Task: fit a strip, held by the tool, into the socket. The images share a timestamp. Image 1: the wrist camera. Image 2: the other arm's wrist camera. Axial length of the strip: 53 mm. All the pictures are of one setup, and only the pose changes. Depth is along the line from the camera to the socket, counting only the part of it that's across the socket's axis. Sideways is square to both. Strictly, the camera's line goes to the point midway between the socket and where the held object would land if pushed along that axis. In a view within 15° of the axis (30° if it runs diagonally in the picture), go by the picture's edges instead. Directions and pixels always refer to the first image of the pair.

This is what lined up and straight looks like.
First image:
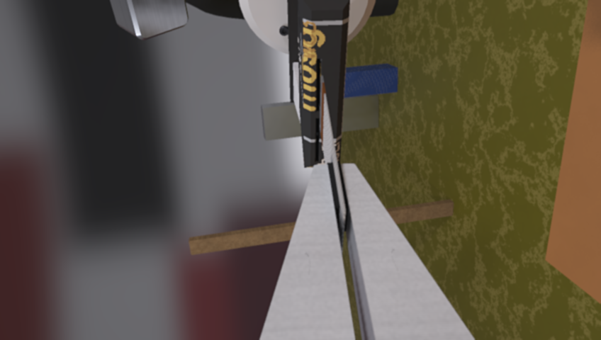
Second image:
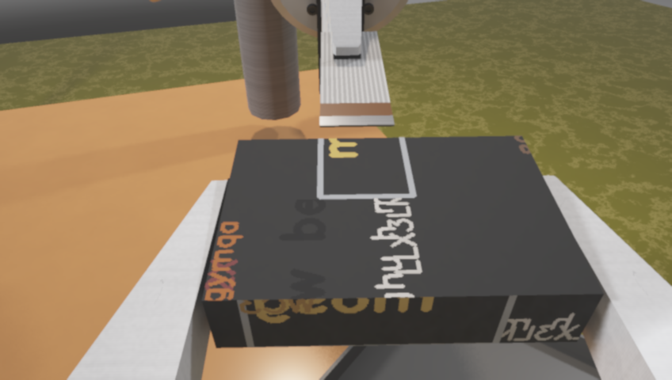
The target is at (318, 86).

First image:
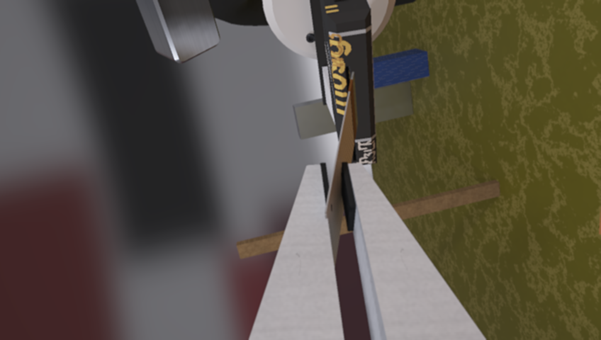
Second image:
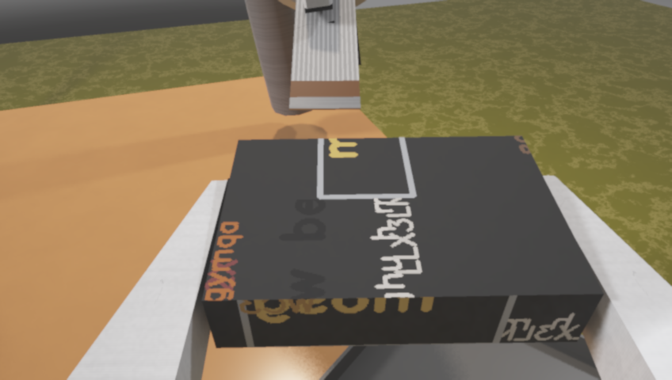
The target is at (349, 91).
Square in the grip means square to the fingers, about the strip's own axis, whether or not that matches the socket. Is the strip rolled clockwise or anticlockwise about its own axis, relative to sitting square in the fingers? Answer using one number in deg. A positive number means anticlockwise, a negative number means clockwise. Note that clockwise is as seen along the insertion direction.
8

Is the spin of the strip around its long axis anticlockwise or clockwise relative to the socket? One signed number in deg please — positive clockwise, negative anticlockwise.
0

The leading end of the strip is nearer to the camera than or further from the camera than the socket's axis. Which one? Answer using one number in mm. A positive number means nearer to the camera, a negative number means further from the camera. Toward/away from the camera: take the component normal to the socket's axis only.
8
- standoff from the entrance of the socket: 17 mm

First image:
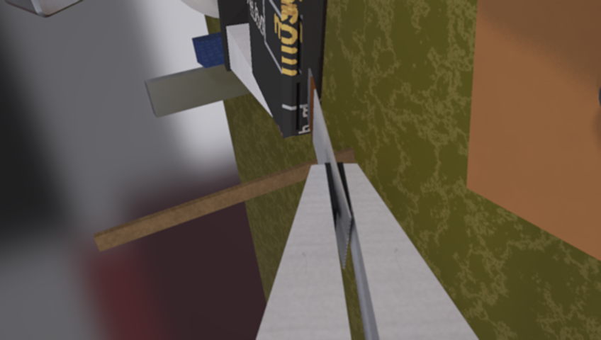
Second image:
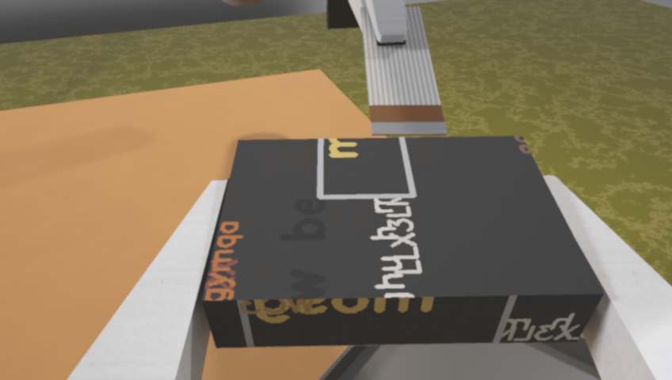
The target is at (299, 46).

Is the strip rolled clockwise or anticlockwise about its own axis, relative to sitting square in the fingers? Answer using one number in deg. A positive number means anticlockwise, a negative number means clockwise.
-1

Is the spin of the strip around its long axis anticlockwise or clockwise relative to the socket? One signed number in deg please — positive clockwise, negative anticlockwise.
-1

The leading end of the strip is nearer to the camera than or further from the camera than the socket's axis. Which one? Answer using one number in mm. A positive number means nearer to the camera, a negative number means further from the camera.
-11

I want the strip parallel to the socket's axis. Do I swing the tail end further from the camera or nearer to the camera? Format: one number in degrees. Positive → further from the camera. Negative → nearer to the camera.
5
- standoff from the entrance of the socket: 6 mm

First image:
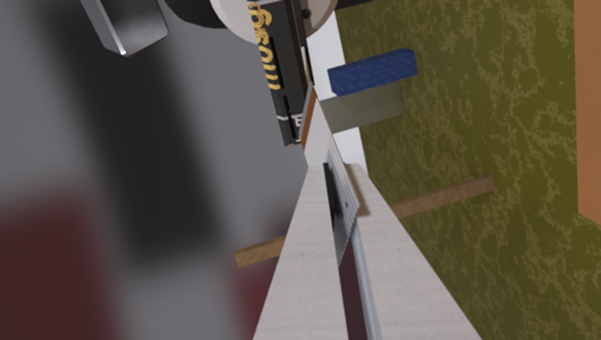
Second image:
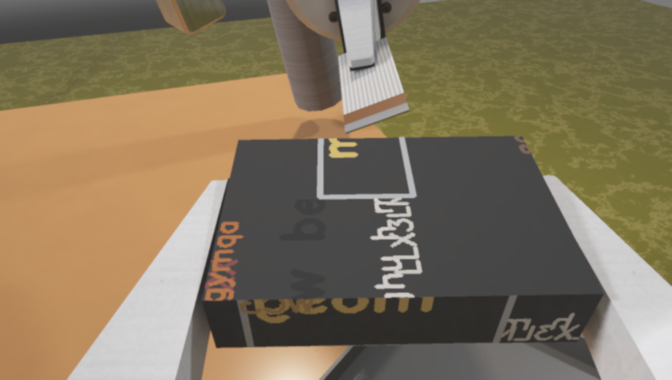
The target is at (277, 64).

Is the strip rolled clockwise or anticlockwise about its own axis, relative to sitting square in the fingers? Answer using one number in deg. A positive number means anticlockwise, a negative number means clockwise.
-11

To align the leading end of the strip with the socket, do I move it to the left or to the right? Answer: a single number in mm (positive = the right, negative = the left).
-6

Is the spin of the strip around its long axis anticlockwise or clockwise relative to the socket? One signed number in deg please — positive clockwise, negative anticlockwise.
21

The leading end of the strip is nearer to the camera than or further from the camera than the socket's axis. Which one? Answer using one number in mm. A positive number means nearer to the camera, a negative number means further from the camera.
-5

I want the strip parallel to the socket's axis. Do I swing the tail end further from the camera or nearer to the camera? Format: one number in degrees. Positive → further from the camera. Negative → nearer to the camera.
1
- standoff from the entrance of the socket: 20 mm

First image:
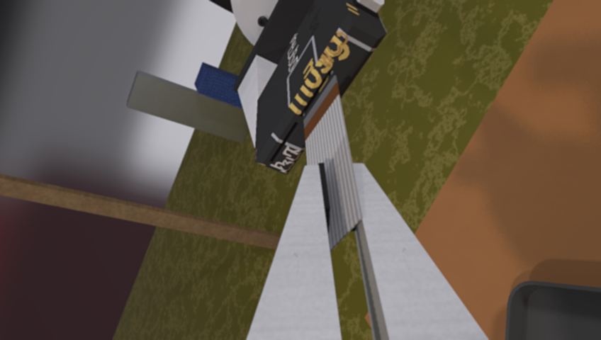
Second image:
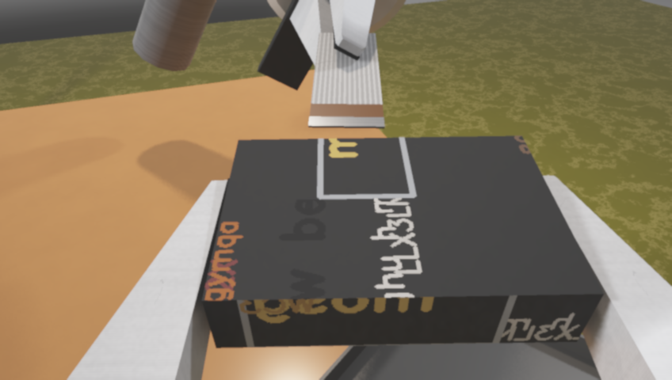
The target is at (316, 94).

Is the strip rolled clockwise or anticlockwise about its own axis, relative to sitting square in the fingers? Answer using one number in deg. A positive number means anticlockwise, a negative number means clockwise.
-30

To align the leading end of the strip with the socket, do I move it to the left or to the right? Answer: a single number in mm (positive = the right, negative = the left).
-1

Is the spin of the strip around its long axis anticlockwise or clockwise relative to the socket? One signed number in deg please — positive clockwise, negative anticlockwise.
0

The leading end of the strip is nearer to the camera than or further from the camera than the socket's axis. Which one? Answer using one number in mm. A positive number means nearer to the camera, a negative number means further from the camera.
3

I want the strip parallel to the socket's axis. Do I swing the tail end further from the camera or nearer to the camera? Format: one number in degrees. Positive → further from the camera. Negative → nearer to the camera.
-2
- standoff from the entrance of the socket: 7 mm
